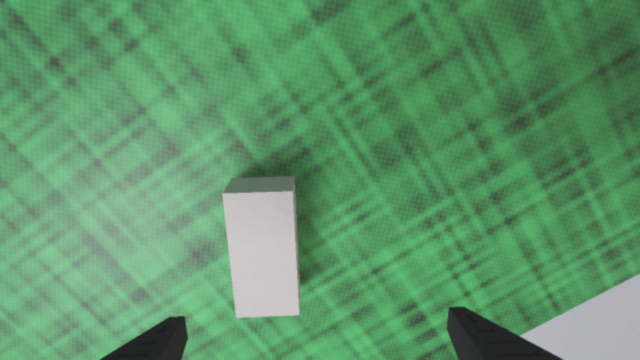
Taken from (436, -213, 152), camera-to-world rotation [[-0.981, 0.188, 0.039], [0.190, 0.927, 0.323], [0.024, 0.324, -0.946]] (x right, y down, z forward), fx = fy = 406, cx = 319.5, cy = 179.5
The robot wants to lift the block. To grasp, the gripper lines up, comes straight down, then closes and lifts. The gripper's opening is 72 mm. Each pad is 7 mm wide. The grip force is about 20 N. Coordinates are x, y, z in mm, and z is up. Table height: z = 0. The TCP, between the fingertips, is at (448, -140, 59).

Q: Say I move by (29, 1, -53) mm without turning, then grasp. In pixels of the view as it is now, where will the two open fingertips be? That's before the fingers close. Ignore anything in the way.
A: (155, 252) and (334, 246)

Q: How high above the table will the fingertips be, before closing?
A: 5 mm

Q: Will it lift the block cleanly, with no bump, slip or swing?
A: Yes

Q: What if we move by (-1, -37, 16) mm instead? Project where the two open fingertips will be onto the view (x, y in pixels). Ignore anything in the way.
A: (117, 232) and (461, 222)

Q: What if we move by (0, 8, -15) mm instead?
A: (207, 315) and (434, 307)

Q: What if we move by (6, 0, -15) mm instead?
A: (182, 298) and (414, 291)

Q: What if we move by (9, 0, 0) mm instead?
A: (153, 333) and (413, 324)

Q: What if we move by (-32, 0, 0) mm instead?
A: (299, 306) and (562, 297)

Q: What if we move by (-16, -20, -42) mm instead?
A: (247, 196) and (449, 190)
